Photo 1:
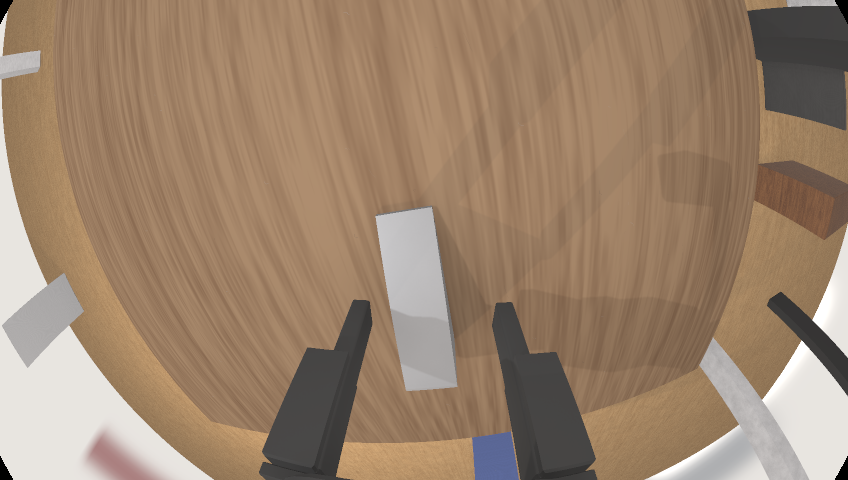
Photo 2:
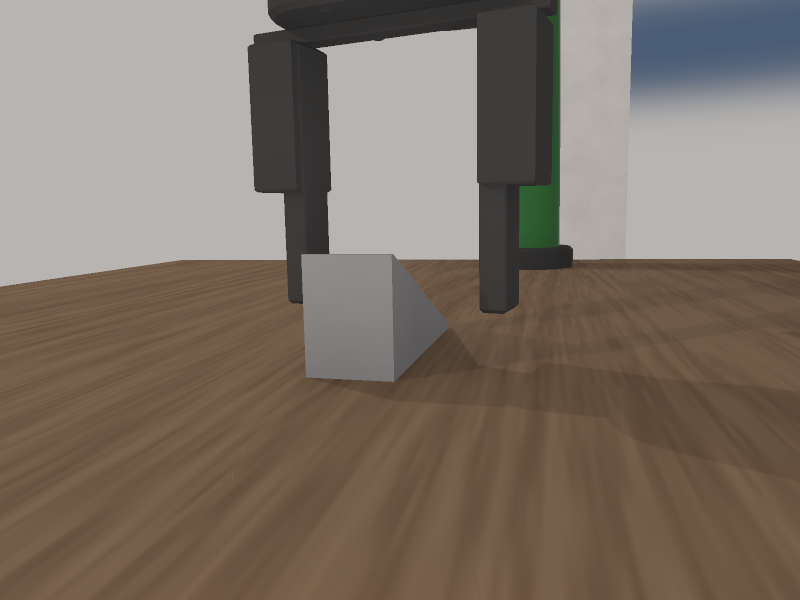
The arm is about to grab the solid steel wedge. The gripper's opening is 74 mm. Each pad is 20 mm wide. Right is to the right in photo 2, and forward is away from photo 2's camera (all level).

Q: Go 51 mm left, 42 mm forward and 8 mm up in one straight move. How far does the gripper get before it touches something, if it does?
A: About 30 mm
